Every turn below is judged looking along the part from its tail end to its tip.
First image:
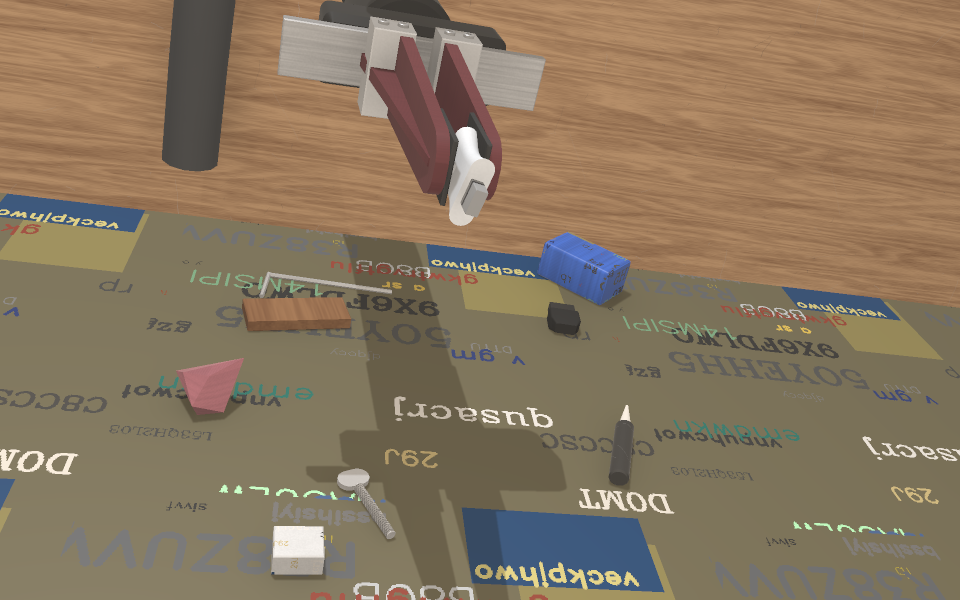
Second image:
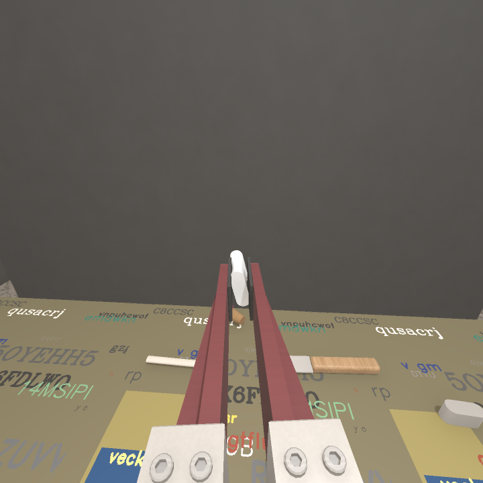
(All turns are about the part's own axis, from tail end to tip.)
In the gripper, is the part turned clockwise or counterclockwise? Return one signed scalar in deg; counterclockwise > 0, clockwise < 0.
+12
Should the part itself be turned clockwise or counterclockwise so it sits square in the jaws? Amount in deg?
12° clockwise
